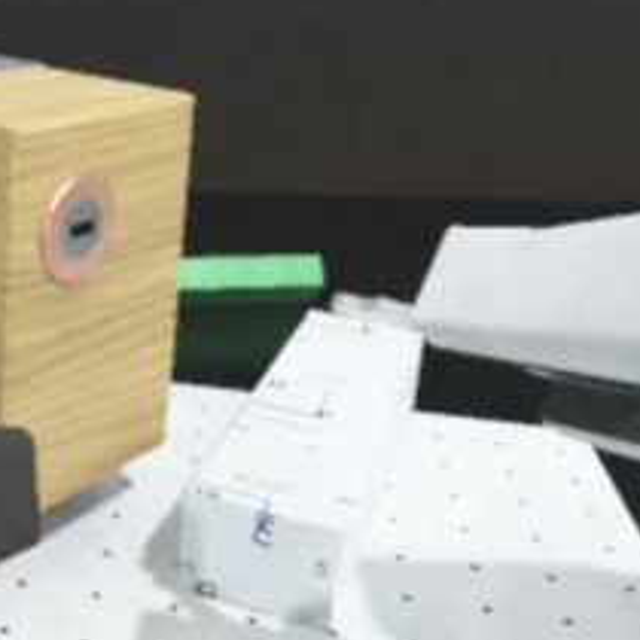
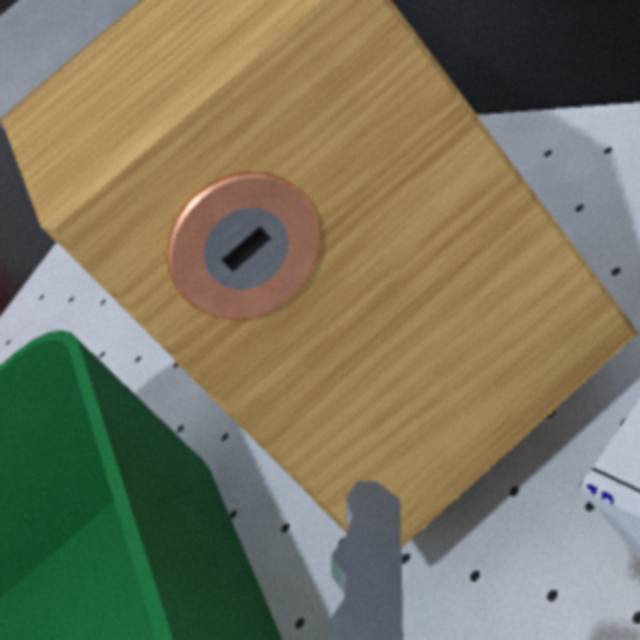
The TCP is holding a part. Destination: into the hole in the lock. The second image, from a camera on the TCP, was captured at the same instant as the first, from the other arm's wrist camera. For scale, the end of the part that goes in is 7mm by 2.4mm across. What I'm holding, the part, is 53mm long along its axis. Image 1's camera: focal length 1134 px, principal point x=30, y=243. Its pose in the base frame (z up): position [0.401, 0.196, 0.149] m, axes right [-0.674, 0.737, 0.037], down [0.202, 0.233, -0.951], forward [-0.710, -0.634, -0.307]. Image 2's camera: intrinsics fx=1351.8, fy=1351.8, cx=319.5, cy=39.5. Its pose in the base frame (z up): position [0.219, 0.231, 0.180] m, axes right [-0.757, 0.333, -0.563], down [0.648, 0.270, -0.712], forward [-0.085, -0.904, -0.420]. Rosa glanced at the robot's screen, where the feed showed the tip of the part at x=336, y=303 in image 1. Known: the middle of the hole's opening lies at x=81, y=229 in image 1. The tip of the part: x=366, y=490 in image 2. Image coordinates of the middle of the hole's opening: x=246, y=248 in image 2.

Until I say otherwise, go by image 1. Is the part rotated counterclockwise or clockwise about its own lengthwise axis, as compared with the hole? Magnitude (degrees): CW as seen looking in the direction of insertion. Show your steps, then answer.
Across its tip, its midline runs from x=334, y=310 to x=339, y=297
Matched to the hole, that would run from x=337, y=310 to x=336, y=296
So it's rolled about 37° clockwise
Final answer: clockwise, 37 degrees
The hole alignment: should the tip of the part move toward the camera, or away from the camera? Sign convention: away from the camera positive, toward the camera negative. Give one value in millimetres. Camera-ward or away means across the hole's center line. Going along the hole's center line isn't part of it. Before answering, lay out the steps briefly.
Image 1: tip at x=336, y=303, hole at x=81, y=229
Image 2: tip at x=366, y=490, hole at x=246, y=248
Let g be the gap along the axis, d the offset away from image 1's camera, and s the offset downward in image 1
s ≈ -0.1 mm
In image 1 it looks 44.4 mm out along the axis: 0.8 g + 0.6 d = 44.4
In image 2 it looks -4.0 mm across the axis (right is positive): 0.97 d - 0.26 s = -4.0
Solving: g = 58.6 mm, d = -4.2 mm
Final answer: 4.2
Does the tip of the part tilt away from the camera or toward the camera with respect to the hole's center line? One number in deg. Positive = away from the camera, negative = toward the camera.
21
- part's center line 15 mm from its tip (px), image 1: x=406, y=316
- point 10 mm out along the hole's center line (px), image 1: x=120, y=240
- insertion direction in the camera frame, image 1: [-0.74, -0.23, 0.63]
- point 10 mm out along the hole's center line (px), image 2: x=266, y=278
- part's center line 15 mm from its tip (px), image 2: x=365, y=587
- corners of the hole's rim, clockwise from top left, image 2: x=220, y=259, x=260, y=225, x=271, y=238, x=232, y=272
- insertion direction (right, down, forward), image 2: [-0.33, -0.27, 0.90]
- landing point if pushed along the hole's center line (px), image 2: x=219, y=259
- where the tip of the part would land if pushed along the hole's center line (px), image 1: x=69, y=225
